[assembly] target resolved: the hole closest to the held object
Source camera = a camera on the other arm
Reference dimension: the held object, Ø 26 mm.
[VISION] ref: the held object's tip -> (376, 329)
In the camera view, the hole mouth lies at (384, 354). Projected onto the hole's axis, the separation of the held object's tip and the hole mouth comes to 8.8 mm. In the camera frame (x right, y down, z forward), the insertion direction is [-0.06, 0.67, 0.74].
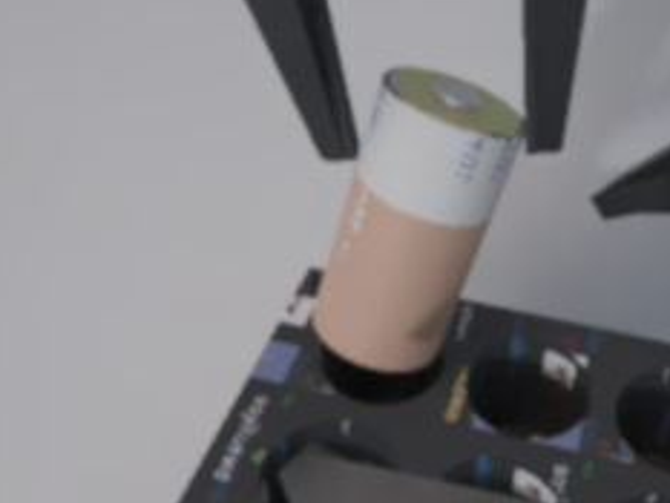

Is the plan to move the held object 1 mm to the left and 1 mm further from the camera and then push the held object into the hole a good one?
Not yet. That move goes the wrong way. Tilt the held object's back end 18.6 deg to the left and 11.9 deg nearer to the camera, pivoting on its tip. Shift the held object 1 mm to the right and 1 mm further from the camera. Then slide it straight in.
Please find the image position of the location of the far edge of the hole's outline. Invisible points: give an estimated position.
(381, 308)
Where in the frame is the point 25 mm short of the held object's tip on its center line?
(413, 224)
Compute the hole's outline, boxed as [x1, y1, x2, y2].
[320, 308, 446, 405]
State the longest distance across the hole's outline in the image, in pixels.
127
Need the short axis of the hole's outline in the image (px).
96
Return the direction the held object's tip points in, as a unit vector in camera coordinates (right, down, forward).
[-0.34, 0.79, 0.51]
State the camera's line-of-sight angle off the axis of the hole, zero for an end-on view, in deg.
39.9
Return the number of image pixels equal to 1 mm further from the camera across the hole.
3.7
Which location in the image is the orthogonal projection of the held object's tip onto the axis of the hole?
(382, 326)
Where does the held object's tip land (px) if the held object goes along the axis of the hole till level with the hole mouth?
(378, 357)
